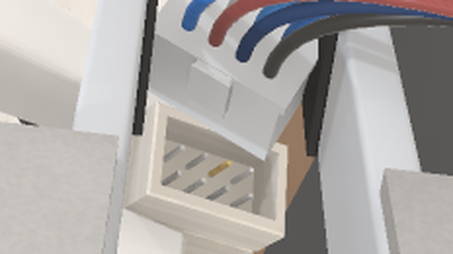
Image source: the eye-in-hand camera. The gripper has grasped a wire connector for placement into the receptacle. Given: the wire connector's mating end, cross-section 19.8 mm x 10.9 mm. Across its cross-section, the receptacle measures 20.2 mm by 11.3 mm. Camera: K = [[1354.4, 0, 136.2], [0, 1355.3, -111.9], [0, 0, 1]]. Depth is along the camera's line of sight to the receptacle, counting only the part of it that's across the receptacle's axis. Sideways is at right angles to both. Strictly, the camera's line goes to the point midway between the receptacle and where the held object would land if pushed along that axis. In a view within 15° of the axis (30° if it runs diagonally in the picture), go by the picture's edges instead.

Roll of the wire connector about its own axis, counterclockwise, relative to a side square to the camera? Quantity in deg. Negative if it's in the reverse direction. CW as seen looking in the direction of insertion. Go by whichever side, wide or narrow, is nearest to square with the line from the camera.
-19.0
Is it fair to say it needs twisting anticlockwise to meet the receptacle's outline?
Yes
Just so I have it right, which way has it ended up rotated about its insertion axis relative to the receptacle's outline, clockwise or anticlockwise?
Clockwise
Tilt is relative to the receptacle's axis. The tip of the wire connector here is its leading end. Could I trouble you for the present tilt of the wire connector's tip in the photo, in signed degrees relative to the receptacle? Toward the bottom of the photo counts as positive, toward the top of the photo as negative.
+16.5°
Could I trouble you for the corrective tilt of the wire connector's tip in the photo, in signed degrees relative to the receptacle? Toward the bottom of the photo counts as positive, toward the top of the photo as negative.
-16.5°
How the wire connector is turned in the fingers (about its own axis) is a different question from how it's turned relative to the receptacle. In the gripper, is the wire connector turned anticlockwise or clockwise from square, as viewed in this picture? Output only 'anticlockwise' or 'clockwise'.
clockwise
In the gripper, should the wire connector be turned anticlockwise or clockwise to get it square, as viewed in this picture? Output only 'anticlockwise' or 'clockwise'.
anticlockwise
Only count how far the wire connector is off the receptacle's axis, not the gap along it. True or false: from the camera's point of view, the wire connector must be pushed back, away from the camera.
True
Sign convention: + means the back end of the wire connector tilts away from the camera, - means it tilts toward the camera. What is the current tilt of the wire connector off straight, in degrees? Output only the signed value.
-19.0
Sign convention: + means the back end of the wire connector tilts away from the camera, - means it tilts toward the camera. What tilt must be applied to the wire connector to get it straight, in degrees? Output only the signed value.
+19.0
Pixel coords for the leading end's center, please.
(223,97)
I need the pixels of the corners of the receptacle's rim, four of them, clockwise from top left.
(167,115), (278,152), (275,220), (160,184)
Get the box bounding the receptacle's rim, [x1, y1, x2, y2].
[160, 115, 278, 220]
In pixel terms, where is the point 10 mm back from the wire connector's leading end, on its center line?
(230,65)
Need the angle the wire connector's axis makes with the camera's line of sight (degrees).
26.2°
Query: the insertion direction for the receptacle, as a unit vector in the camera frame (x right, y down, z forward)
[-0.46, 0.48, 0.75]
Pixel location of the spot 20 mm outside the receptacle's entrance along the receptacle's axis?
(293,123)
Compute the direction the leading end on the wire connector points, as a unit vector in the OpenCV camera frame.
[-0.05, 0.56, 0.83]
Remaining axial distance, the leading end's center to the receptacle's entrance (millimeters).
14 mm
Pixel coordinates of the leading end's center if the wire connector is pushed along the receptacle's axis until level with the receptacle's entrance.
(177,129)
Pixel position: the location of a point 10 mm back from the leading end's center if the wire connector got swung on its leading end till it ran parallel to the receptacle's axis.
(259,71)
